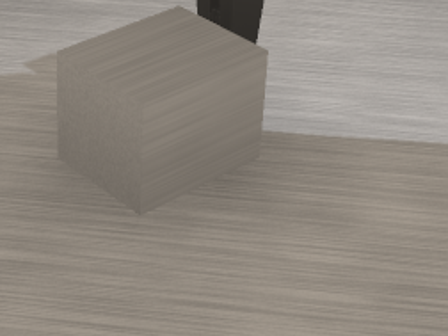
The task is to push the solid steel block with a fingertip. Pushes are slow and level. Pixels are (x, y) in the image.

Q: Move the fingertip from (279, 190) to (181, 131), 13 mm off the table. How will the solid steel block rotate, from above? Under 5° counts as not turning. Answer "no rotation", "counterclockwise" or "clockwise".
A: no rotation
